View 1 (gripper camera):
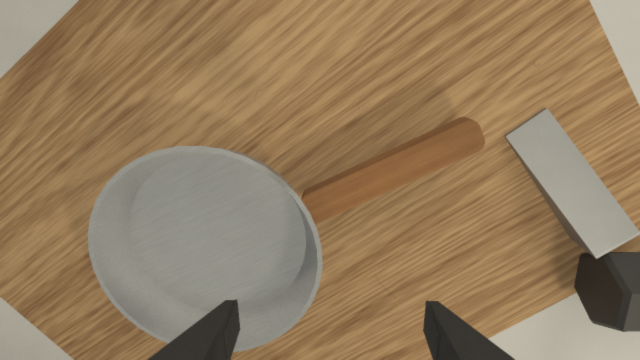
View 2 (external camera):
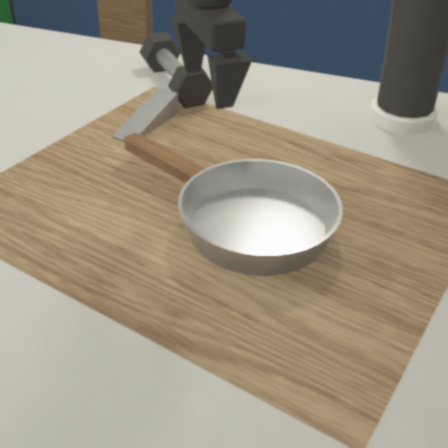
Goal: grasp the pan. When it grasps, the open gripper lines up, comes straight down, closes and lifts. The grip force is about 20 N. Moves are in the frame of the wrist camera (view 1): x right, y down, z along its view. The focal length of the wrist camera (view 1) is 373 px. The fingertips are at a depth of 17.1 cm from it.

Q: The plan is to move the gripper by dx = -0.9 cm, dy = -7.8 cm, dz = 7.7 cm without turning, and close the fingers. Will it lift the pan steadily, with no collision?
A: No

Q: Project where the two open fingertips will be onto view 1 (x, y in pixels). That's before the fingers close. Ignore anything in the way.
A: [250, 156] and [378, 156]

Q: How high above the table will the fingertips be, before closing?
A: 2.4 cm

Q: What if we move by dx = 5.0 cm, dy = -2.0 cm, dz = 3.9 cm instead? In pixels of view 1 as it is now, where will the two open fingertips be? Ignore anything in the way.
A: [341, 254] and [493, 254]

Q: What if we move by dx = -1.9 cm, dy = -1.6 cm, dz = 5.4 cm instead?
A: [226, 255] and [367, 256]

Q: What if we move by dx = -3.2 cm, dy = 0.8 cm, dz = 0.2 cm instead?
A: [172, 330] and [354, 331]

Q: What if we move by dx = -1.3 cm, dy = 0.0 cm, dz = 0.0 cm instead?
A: [211, 314] and [396, 315]

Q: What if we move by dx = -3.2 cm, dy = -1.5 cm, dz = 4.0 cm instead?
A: [198, 261] and [348, 262]

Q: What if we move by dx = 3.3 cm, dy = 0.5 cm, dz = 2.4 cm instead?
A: [310, 307] and [474, 308]

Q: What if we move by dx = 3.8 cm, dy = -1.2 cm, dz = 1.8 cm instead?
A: [320, 278] and [489, 279]

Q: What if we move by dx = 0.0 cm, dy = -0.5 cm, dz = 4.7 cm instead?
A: [256, 277] and [401, 278]
